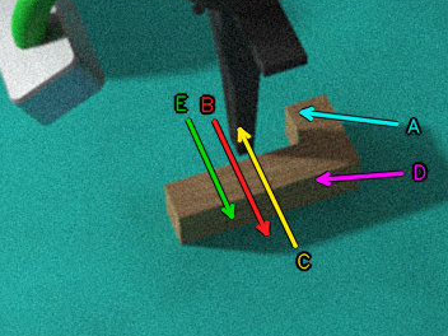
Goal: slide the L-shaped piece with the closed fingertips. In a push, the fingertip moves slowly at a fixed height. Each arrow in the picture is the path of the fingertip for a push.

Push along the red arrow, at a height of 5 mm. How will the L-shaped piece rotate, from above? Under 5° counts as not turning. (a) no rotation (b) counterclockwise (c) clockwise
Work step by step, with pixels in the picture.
The push goes from (214, 121) to (266, 233).
In the picture, it goes mostly down.
The center of mass is at (273, 175). Projected to the push's height, it's at (273, 182).
The push's line passes left of the center of mass.
Pushing down, left of the center of mass, turns it counterclockwise.
Answer: b
